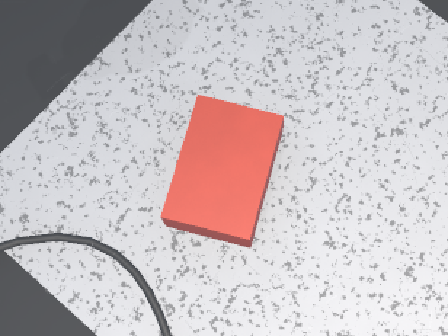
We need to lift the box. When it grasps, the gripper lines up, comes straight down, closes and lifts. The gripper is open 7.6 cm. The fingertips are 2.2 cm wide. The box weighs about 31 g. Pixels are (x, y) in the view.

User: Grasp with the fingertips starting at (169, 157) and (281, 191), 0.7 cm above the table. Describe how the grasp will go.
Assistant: It's held firmly, and lifts cleanly.
